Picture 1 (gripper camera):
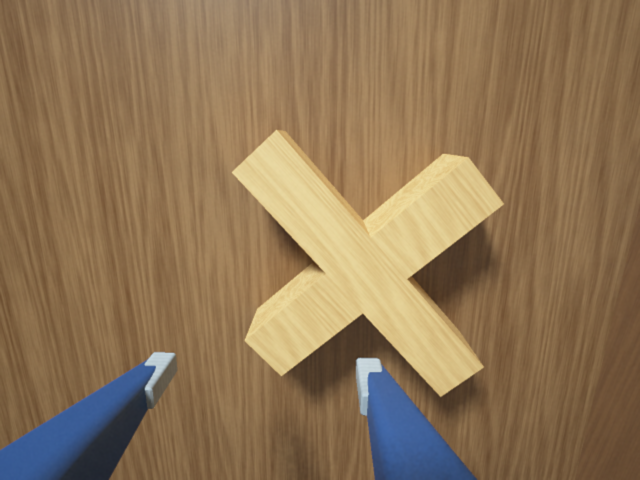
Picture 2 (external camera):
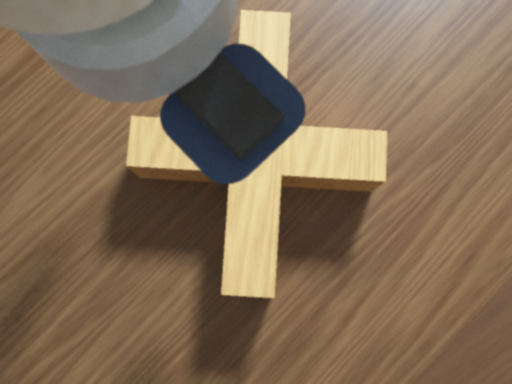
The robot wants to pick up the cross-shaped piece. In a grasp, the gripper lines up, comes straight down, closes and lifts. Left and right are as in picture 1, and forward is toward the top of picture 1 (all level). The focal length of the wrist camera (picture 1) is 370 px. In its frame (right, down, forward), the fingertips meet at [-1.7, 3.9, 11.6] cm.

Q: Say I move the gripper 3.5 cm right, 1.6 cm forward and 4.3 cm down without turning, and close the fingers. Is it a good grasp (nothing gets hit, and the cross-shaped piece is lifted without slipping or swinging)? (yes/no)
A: yes

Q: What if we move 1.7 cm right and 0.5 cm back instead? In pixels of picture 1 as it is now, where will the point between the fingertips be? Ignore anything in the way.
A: [320, 378]

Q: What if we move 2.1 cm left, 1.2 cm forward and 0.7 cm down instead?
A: [202, 317]

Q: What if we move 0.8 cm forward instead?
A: [265, 342]

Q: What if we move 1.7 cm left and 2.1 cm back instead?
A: [218, 419]

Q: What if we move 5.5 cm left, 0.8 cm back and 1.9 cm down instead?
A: [127, 350]

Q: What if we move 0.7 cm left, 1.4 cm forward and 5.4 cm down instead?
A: [267, 265]

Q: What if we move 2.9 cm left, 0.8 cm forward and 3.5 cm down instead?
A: [207, 295]
